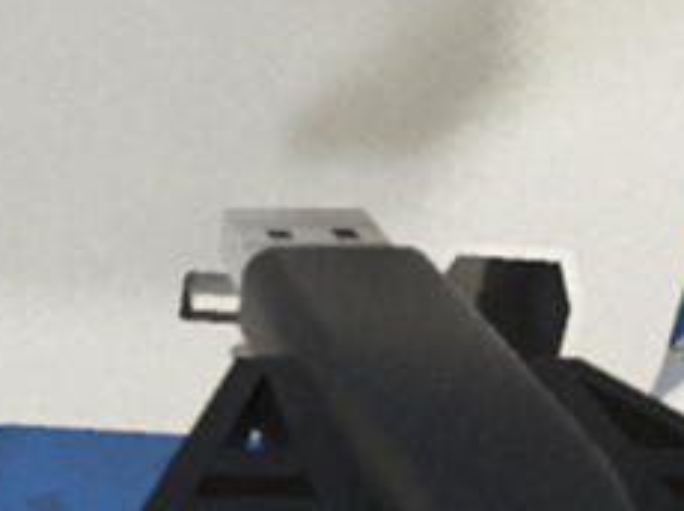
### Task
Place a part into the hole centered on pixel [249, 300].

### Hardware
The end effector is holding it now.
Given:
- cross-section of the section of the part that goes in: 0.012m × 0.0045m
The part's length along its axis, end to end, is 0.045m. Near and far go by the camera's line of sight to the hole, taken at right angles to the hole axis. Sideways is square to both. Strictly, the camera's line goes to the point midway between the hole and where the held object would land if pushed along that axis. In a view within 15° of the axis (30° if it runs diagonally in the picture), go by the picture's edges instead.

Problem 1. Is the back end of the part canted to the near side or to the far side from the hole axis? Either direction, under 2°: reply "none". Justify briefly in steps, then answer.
Tip at [290, 231]
30 mm back along its center line: [420, 421]
If it were straight, that would be at [415, 428]
The difference has a component of 4.2 px to the near side
At about 13.6 px/mm, that's 4.2 / 13.6 = 0.3 mm
Its back end leans asin(0.3 / 30) = 1° that way, so its tip points to the far side
=> none
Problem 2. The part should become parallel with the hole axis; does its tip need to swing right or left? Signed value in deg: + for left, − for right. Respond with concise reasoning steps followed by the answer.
Tip at [290, 231]
30 mm back along its center line: [420, 421]
If it were straight, that would be at [415, 428]
The difference has a component of 6.9 px right
At about 16.23 px/mm, that's 6.9 / 16.23 = 0.4 mm
Its back end leans asin(0.4 / 30) = 1° that way, so its tip points left
=> -1
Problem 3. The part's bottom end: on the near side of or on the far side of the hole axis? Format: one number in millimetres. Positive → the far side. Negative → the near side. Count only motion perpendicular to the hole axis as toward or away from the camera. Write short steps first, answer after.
Tip at [290, 231], hole at [249, 300]
Gap along the axis ≈ 8.6 mm
Pushed straight in, it lands at [265, 192]
Its miss has a component of 88.0 px to the near side
Scale that way ≈ 9.88 px/mm
Offset = 88.0 / 9.88 = 8.9 mm
=> -8.9
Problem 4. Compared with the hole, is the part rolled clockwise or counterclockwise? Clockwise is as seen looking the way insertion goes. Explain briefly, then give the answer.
Across its tip, its midline runs from [219, 232] to [361, 231]
Matched to the hole, that would run from [220, 227] to [361, 236]
So it's rolled about 4° counterclockwise
=> Counterclockwise
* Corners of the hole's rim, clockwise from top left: [184, 270], [321, 279], [312, 329], [177, 321]
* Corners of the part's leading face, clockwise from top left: [221, 207], [364, 206], [359, 256], [217, 256]
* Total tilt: 1°
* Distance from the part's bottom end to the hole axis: 10.8 mm
